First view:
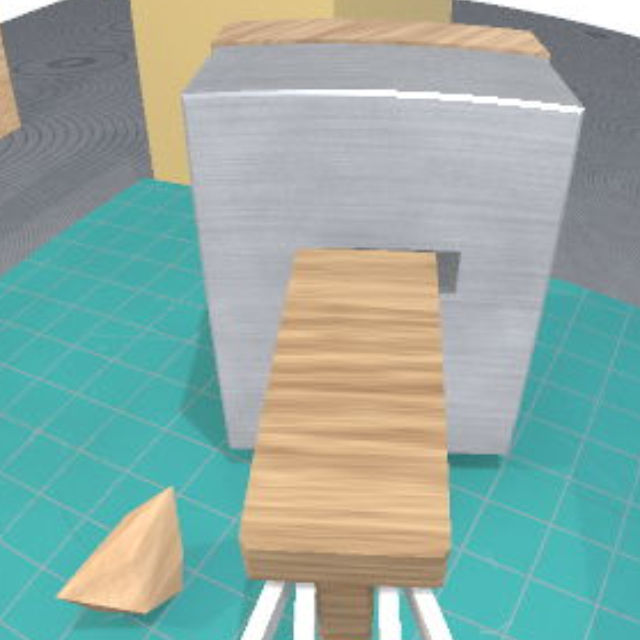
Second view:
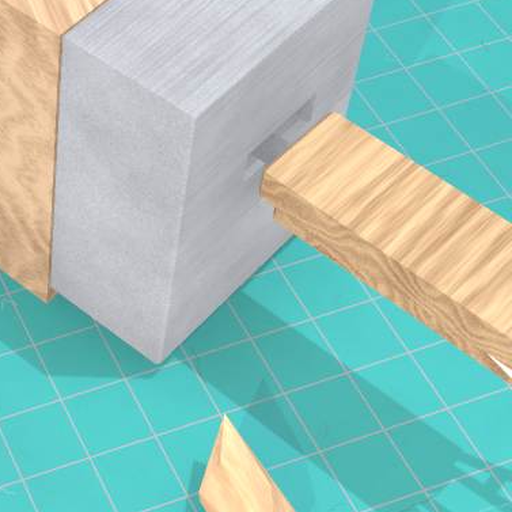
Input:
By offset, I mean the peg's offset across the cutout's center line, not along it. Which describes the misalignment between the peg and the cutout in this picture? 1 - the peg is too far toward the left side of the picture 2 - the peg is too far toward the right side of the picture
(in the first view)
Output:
1
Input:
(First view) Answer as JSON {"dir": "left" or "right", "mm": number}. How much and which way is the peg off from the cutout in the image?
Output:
{"dir": "left", "mm": 6}
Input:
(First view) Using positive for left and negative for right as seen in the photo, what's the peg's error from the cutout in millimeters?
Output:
+6 mm
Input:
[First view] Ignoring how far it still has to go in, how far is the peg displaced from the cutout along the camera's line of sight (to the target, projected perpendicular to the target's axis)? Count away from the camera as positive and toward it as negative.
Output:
-7 mm
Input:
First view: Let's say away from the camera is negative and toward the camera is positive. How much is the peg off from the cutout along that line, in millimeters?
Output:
+7 mm
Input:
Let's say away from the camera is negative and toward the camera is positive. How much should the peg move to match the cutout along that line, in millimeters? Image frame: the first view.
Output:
-7 mm
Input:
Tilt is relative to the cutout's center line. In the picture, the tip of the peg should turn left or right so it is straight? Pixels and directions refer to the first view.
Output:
left
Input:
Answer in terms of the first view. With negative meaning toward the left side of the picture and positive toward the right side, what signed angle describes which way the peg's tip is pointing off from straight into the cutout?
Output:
+2°
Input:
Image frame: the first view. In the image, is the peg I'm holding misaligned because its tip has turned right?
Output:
Yes
